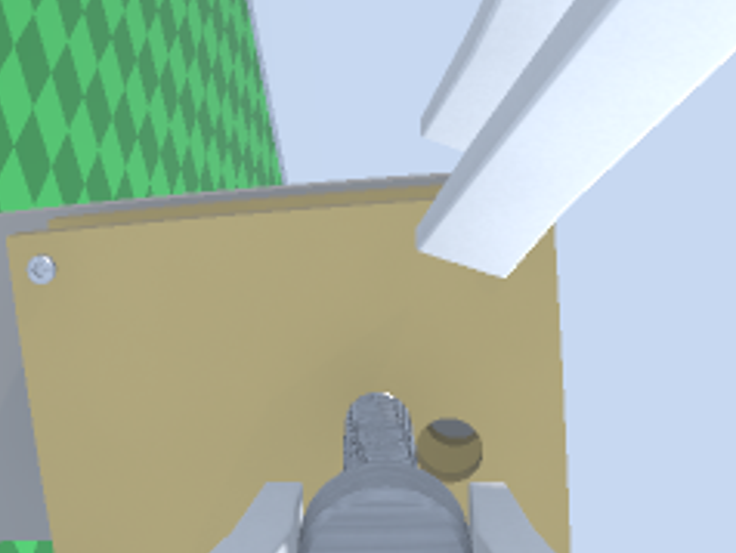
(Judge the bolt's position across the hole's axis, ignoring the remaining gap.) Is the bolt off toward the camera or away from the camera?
toward the camera
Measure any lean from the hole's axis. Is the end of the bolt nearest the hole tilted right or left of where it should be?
left
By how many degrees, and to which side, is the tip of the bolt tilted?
6° to the left
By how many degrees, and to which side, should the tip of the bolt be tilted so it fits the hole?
6° to the right
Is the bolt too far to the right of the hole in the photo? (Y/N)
N
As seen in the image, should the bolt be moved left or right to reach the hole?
Right
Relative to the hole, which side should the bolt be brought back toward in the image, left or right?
Right
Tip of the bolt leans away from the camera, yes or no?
Yes
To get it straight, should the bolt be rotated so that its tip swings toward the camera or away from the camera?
Toward the camera
